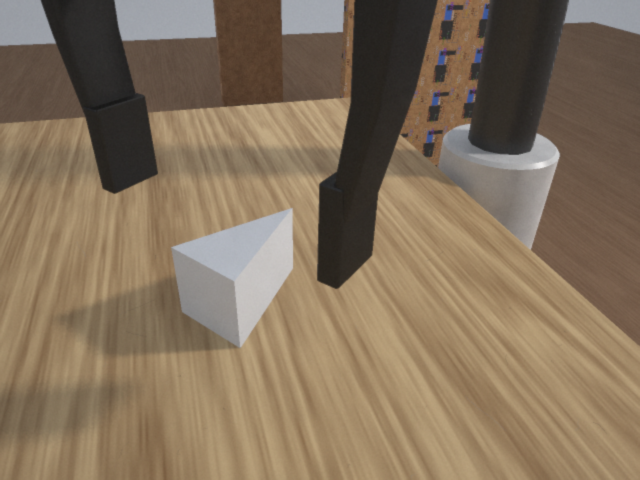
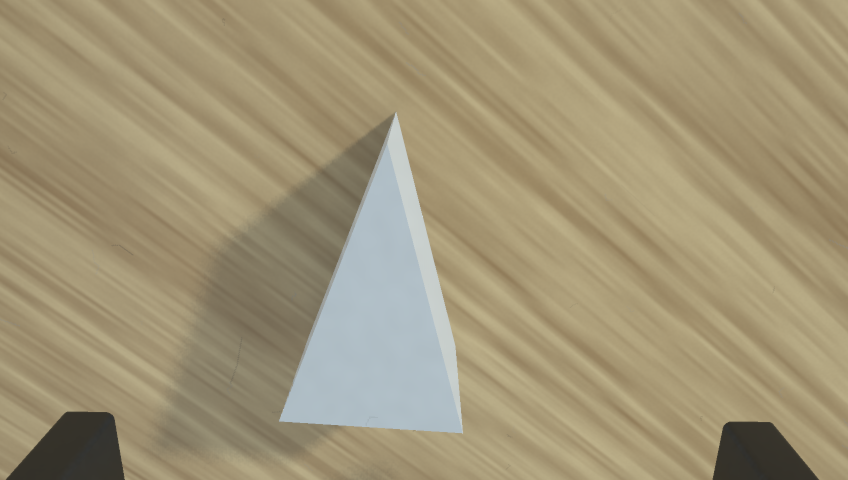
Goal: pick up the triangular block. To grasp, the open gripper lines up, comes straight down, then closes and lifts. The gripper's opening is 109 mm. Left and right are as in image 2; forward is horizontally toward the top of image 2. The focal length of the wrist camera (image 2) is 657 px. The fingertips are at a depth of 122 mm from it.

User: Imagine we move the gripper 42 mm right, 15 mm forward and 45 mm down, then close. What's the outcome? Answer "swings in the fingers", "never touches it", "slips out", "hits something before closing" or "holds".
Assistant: hits something before closing

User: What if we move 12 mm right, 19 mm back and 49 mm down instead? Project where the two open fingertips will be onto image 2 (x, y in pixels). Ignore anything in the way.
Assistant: (260, 407) and (671, 413)

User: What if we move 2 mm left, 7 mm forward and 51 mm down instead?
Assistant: (200, 316) and (627, 322)

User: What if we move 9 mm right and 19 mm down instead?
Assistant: (207, 410) and (717, 418)
